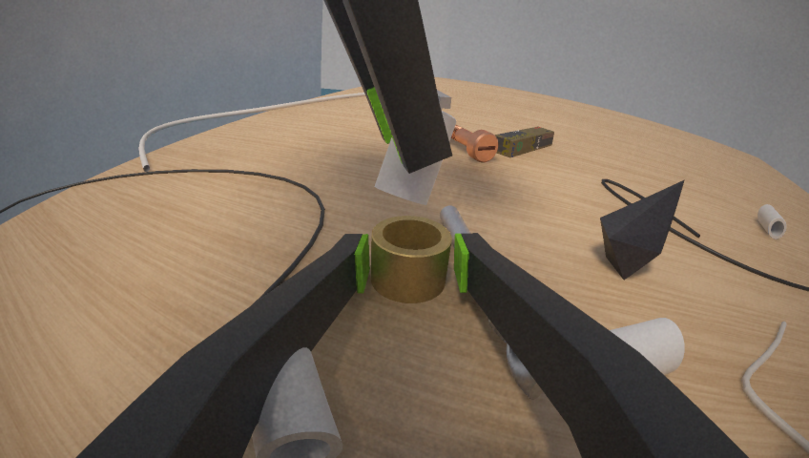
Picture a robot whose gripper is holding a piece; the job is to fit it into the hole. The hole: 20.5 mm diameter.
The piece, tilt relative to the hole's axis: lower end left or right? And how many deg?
Left, 15°

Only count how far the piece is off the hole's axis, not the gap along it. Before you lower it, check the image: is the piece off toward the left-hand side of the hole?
Yes

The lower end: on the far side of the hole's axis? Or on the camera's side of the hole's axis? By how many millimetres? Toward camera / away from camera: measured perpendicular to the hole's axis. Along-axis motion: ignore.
Far side, 3.7 mm

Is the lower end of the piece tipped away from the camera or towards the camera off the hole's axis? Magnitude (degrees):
Towards, 20°

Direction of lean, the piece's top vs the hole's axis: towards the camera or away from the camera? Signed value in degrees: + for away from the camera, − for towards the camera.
+20
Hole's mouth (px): (412, 233)
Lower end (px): (400, 195)
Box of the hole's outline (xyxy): [382, 219, 441, 249]
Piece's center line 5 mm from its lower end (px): (405, 181)
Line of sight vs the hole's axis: 60°
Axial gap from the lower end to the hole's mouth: 12.4 mm
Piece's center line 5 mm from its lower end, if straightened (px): (401, 181)
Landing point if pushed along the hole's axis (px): (398, 227)
